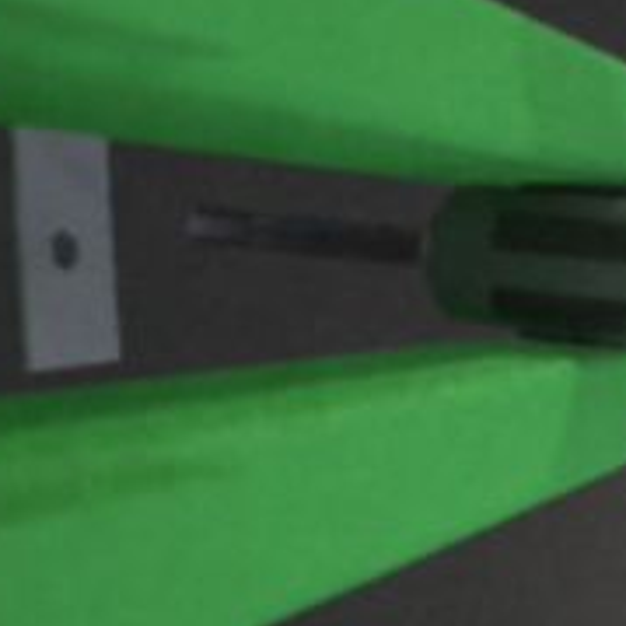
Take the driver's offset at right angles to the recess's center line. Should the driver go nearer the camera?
Yes

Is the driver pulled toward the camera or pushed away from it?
pushed

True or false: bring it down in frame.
True

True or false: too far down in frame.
False

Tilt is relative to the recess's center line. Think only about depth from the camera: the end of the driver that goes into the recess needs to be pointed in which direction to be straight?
Toward the camera

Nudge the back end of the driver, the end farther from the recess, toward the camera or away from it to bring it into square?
Away from it

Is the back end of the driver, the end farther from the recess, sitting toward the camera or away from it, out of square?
Toward the camera

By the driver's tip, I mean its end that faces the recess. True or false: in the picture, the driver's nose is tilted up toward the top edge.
True

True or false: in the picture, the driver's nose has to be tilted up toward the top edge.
False
